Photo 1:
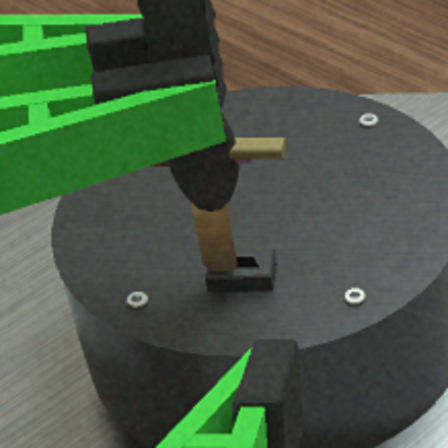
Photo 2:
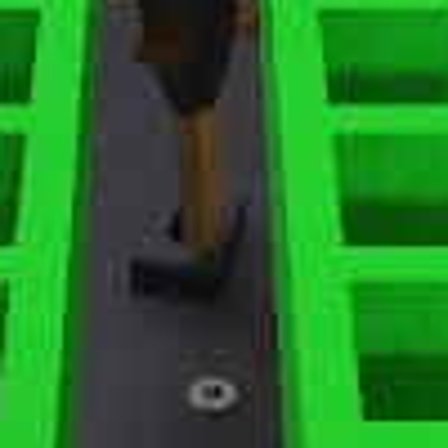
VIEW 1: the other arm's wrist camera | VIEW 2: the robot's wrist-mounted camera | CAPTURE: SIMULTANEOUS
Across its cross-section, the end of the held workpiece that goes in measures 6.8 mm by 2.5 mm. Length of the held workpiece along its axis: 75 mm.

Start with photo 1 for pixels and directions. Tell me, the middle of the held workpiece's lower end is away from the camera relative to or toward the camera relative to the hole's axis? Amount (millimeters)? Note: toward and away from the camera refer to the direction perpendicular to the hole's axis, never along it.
toward, 1.2 mm

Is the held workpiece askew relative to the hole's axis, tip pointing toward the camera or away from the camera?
toward

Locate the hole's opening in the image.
(240,262)

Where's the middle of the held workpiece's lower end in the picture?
(222,269)

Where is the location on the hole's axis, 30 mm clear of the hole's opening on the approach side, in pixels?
(217,138)

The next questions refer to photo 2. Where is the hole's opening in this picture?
(189,223)

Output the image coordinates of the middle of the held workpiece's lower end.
(202,245)

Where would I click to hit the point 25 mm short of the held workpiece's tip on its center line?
(189,7)

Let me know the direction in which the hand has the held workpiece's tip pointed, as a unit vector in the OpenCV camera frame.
[0.05, 0.91, 0.40]

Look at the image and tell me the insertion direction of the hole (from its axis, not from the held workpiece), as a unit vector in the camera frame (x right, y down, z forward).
[0.00, 0.91, 0.42]

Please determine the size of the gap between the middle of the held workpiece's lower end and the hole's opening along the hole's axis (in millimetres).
0.2 mm

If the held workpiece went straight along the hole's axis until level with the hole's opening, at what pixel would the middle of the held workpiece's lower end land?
(202,246)

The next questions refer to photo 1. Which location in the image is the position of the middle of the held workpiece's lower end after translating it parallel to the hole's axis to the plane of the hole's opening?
(222,269)
